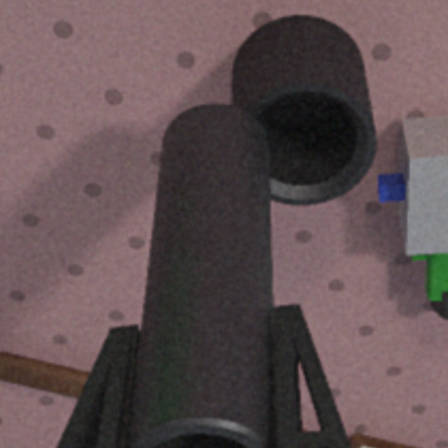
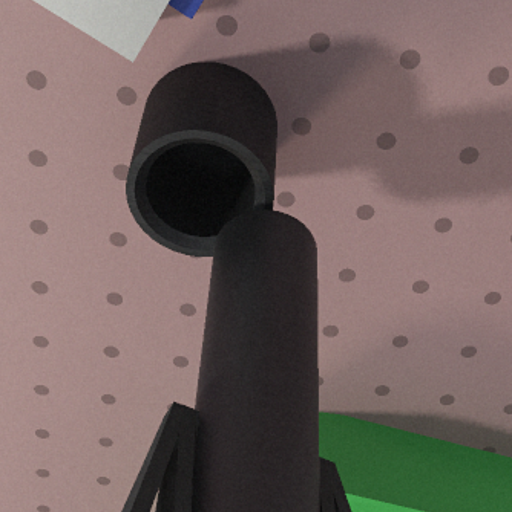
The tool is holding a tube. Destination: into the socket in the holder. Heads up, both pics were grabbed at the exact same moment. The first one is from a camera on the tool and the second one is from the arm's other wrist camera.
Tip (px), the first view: (215, 149)
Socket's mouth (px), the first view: (303, 147)
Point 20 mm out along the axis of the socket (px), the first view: (308, 208)
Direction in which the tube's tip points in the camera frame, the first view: [0.01, -0.68, 0.74]
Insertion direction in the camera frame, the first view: [0.01, -0.68, 0.74]
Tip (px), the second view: (265, 253)
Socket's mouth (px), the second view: (199, 197)
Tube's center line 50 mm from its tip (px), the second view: (255, 432)
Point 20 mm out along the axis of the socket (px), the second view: (190, 258)
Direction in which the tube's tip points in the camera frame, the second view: [0.02, -0.72, 0.69]
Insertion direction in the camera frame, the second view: [0.02, -0.72, 0.69]
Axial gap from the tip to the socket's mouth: 2.2 mm
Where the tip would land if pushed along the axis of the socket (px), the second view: (266, 247)
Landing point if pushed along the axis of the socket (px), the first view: (215, 143)
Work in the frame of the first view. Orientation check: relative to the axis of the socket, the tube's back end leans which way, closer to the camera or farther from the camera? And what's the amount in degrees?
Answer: 0.0°
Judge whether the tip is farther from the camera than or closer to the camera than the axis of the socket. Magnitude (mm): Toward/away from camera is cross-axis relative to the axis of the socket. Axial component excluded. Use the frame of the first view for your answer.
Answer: Closer, 1.4 mm
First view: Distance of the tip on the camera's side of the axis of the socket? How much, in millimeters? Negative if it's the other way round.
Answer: +1.4
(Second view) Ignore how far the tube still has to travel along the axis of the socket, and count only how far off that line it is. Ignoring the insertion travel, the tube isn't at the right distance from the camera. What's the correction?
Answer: Bring it closer to the camera.
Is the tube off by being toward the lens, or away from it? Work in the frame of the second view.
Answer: Away from the lens, 10.3 mm.
